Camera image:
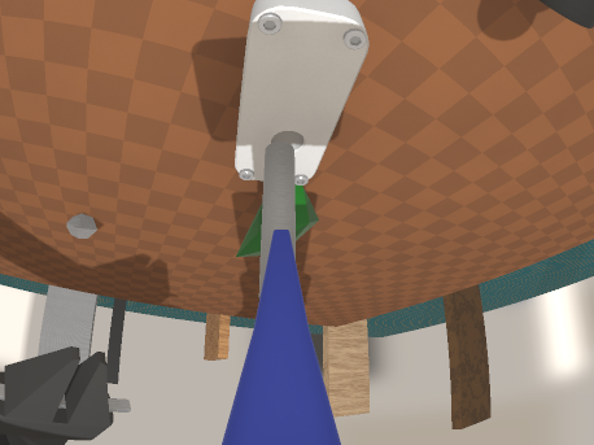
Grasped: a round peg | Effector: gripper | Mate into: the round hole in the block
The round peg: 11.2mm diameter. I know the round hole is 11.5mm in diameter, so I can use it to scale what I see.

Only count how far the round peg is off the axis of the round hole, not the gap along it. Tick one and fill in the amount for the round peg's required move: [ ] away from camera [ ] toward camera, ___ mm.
Toward camera, 4 mm
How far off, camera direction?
4 mm too far from the camera.
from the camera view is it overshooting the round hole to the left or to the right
to the left
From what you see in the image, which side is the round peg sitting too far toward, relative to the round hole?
The left
